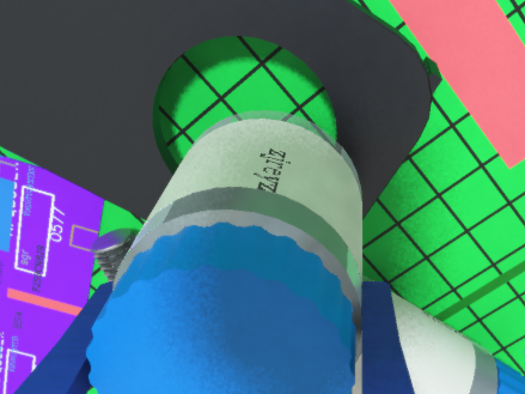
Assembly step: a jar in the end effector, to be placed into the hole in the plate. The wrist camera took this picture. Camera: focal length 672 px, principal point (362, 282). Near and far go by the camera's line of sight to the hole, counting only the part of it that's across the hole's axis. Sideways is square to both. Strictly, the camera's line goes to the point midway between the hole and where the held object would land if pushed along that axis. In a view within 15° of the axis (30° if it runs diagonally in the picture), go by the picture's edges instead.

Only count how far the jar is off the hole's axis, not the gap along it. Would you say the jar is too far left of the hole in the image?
No
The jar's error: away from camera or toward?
Away from the camera.
